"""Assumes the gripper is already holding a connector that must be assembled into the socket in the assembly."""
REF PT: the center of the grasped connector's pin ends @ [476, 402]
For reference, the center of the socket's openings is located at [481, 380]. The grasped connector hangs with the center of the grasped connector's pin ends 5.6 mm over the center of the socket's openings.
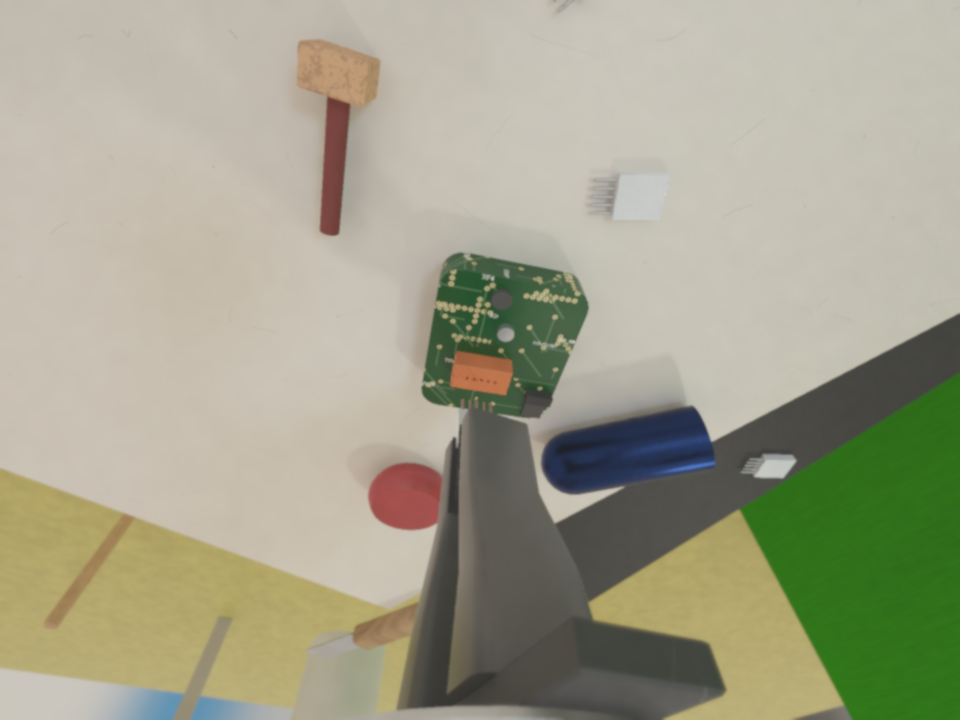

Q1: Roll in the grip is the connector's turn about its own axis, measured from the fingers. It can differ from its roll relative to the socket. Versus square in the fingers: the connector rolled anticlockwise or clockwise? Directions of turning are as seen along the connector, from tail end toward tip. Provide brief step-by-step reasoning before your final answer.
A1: Across its tip, its midline runs from [461, 399] to [491, 404]
Square in the fingers, that would run from [462, 397] to [490, 406]
So it's rolled about 11° anticlockwise
Answer: anticlockwise

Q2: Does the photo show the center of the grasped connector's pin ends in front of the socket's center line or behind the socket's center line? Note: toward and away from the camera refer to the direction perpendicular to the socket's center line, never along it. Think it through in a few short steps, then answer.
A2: Tip at [476, 402], socket at [481, 380]
Gap along the axis ≈ 5.6 mm
Pushed straight in, it lands at [476, 391]
Its miss has a component of 10.9 px away from the viewer
Scale that way ≈ 2.04 px/mm
Offset = 10.9 / 2.04 = 5.3 mm
Answer: behind

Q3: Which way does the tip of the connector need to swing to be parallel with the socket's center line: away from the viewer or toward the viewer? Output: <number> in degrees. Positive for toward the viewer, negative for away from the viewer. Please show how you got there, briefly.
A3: If it were straight, the connector would be seen about 44° from end-on
It's seen about 39° from end-on
Its tail end leans 44 - 39 = 5° toward the viewer, so its tip points away from the viewer
Answer: 5
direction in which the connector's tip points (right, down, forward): [-0.03, -0.55, 0.84]
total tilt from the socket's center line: 5°
